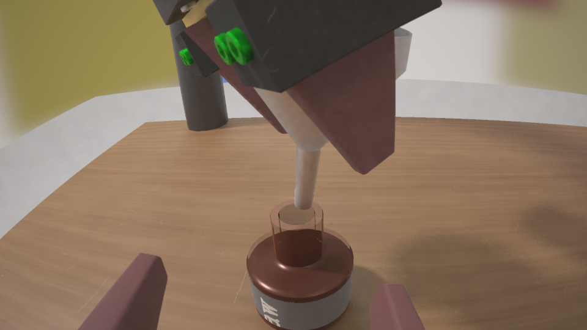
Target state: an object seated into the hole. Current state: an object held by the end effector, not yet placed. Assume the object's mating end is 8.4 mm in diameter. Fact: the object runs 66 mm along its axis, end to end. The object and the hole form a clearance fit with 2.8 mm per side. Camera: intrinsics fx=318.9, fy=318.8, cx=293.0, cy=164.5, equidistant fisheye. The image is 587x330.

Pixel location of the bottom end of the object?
[303, 203]
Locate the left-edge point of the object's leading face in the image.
[294, 203]
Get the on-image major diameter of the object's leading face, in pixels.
18
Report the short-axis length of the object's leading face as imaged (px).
11
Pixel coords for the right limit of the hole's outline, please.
[315, 212]
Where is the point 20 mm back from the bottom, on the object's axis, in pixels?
[307, 158]
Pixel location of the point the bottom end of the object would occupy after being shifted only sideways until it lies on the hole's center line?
[296, 206]
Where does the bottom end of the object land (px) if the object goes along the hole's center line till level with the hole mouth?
[303, 210]
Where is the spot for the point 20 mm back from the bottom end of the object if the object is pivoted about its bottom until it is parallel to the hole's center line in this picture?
[300, 155]
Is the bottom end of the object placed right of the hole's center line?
Yes
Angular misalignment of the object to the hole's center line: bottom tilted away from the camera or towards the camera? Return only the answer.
Away
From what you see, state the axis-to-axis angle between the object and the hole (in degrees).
9
